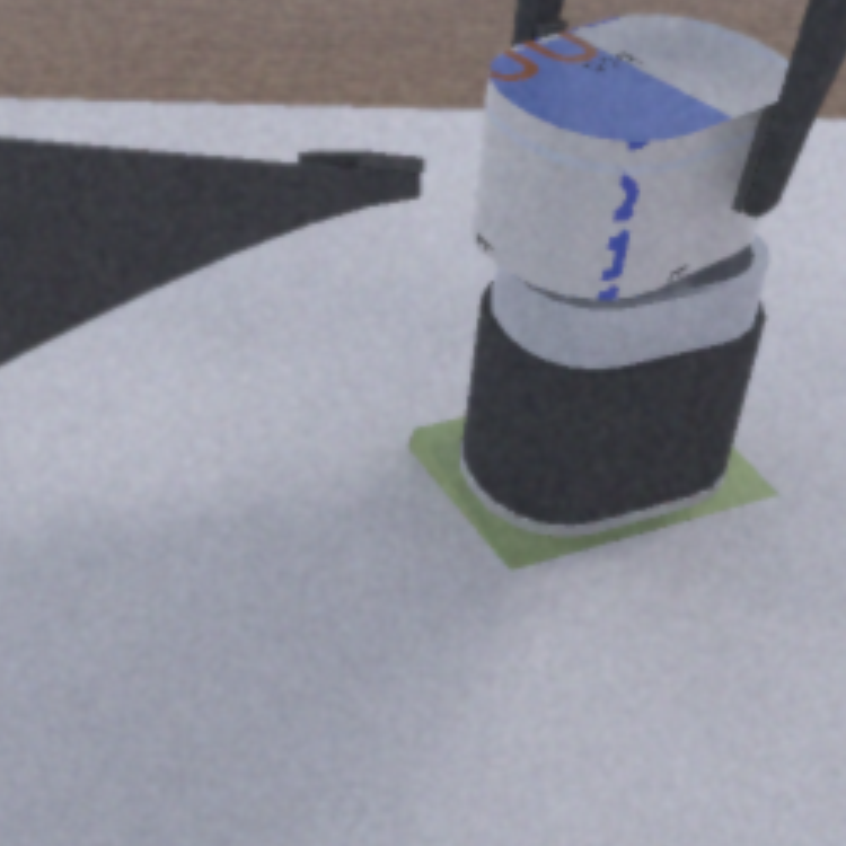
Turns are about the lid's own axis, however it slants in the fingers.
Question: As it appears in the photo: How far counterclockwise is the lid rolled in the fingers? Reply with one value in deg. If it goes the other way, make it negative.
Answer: -14

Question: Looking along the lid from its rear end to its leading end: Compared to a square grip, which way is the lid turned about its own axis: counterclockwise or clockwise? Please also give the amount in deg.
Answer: clockwise, 14°
